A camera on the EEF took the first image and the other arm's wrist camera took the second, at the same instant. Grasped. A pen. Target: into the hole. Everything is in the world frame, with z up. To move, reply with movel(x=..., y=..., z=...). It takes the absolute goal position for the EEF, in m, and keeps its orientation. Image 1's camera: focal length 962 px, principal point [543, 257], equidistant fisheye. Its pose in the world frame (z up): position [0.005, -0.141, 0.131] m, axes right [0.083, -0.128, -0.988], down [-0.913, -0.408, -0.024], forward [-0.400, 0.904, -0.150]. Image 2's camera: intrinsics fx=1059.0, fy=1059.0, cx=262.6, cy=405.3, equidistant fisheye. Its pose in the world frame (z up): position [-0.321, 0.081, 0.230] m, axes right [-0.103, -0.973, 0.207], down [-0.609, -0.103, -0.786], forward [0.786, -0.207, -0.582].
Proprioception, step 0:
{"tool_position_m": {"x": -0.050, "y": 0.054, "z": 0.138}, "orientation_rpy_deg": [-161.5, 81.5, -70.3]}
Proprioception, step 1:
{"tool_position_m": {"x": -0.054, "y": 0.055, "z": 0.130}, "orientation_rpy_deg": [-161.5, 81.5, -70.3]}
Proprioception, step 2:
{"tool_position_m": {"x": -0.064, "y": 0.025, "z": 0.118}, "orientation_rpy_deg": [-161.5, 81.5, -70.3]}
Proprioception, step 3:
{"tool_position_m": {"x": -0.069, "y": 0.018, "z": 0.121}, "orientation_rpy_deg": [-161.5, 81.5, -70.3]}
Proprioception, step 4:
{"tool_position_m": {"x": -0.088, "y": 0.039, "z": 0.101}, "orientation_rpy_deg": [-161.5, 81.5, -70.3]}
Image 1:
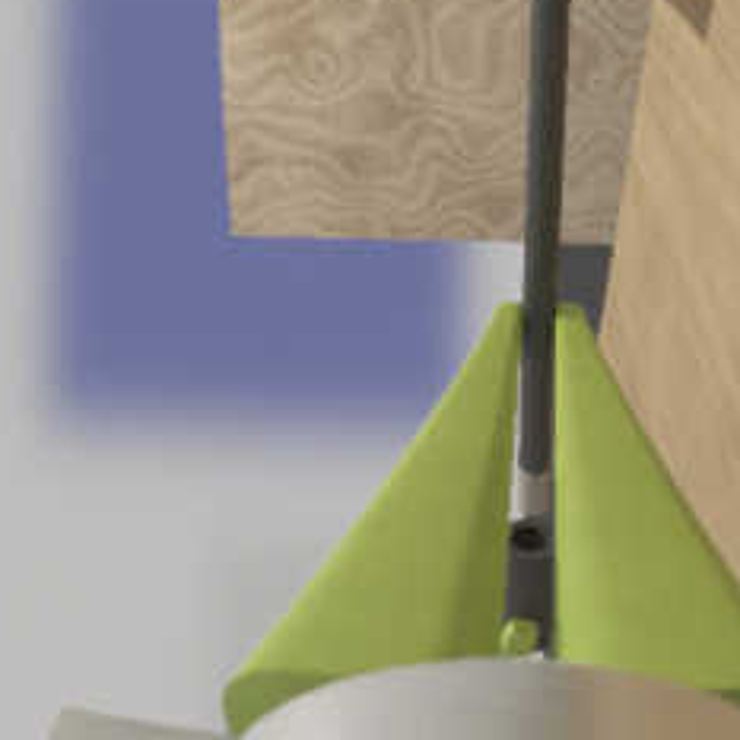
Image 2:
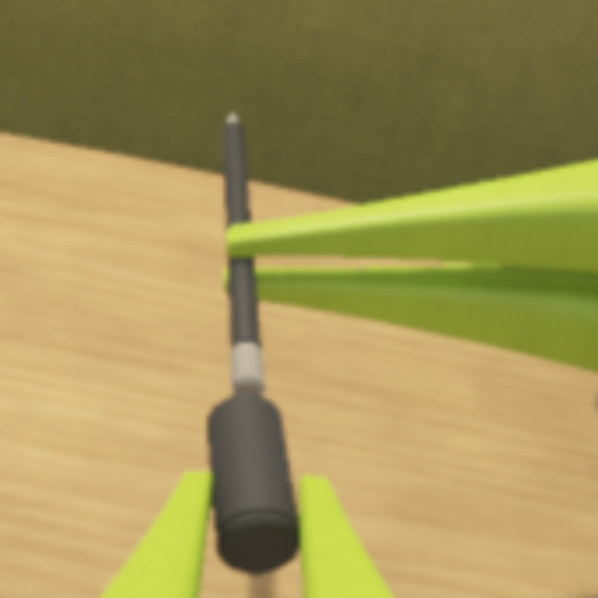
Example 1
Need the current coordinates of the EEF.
{"x": -0.088, "y": 0.039, "z": 0.101}
